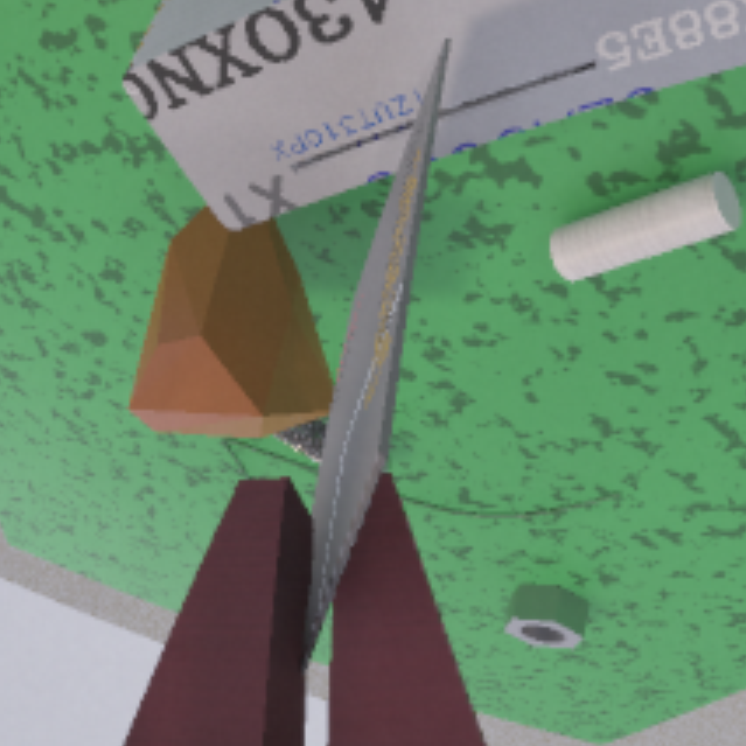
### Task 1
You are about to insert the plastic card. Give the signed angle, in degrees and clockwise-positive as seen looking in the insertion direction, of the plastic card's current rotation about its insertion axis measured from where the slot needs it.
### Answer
-49°

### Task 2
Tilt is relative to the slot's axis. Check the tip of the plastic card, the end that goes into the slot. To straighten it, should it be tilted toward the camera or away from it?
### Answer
Toward the camera

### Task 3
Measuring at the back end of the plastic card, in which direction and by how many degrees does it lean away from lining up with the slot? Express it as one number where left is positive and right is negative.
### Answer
+4°

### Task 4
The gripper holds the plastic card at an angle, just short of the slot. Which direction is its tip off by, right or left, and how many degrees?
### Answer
Right, 4 degrees

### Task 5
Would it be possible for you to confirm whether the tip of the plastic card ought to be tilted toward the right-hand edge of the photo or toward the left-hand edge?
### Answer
It ought to be tilted toward the left-hand edge.

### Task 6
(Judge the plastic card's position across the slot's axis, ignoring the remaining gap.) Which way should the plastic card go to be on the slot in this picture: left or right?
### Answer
right

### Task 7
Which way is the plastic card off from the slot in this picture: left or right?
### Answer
left

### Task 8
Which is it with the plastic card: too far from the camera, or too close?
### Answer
Too far from the camera, 9 mm.

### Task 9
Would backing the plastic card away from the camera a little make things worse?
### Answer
Yes

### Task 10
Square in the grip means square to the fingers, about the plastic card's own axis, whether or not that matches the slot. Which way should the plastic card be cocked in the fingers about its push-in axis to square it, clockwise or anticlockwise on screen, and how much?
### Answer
anticlockwise, 24°

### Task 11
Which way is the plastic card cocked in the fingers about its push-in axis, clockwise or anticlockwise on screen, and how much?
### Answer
clockwise, 24°
